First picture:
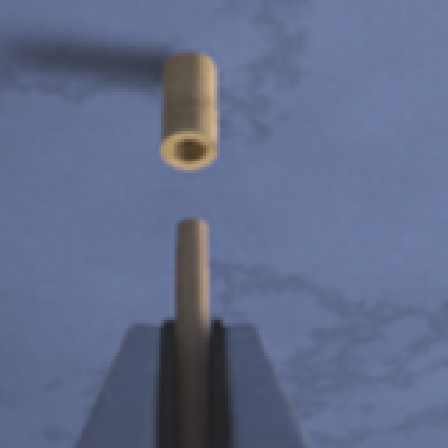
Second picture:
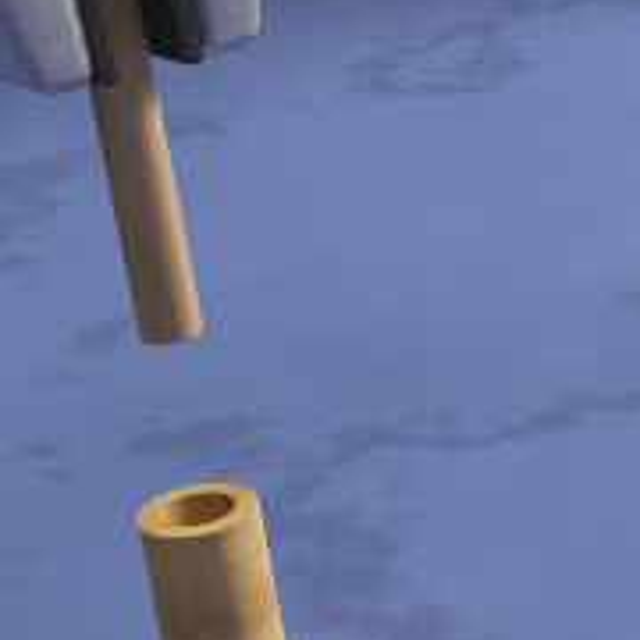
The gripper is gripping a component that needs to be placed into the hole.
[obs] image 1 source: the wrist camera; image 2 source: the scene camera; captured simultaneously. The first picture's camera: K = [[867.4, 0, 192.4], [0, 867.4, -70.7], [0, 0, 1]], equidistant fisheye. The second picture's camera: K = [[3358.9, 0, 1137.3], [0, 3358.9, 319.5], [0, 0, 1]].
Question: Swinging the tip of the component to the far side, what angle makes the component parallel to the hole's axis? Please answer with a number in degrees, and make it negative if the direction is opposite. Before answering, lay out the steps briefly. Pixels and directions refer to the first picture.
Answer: If it were straight, the component would be seen about 53° from end-on
It's seen about 51° from end-on
Its back end leans 53 - 51 = 2° to the near side, so its tip points to the far side
So: -2
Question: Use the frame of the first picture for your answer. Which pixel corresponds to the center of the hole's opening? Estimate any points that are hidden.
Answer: (189, 151)
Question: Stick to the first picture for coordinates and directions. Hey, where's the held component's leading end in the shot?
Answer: (191, 227)
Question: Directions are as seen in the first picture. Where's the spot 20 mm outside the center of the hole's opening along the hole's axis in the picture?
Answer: (188, 236)
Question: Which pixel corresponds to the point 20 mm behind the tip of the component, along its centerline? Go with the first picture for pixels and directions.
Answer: (192, 322)
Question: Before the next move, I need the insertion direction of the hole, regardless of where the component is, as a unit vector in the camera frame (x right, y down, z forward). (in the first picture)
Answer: [0.00, -0.56, 0.83]
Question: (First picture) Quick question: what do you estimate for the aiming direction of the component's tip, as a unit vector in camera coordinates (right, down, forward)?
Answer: [-0.01, -0.52, 0.85]
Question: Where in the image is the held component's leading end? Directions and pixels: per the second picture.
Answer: (171, 333)
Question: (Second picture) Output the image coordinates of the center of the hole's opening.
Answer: (197, 509)
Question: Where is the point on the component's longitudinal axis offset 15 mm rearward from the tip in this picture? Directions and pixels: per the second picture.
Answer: (139, 170)
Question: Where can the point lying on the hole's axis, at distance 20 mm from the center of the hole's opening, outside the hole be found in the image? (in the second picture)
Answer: (157, 304)
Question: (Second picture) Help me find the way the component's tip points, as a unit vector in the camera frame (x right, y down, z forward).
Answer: [0.08, 0.93, 0.37]
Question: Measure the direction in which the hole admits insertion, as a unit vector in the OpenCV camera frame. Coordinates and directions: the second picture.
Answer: [0.06, 0.91, 0.40]
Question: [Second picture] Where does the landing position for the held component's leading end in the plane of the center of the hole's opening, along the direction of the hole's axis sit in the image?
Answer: (206, 510)
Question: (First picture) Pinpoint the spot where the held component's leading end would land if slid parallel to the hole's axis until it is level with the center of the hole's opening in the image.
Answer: (191, 153)
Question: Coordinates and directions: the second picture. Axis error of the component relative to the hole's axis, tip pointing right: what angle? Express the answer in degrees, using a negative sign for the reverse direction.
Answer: 0
